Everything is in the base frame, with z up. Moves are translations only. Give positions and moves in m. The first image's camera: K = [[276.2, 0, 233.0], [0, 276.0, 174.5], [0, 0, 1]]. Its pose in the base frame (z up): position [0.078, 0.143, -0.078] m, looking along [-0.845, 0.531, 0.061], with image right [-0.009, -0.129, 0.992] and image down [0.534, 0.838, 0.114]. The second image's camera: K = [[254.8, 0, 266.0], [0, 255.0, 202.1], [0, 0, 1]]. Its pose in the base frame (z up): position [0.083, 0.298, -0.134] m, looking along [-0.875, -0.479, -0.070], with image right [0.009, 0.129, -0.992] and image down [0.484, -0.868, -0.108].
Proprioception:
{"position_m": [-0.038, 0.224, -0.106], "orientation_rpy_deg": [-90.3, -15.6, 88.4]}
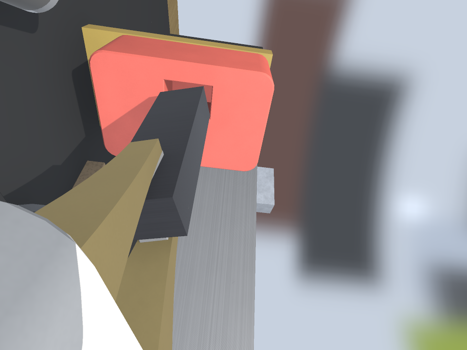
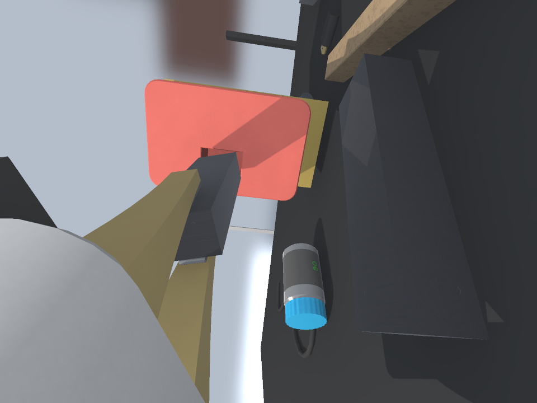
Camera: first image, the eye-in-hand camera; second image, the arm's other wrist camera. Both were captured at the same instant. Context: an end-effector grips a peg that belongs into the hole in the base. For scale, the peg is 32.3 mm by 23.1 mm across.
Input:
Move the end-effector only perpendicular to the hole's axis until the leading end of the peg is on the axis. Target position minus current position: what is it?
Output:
[0.000, 0.001, 0.000]
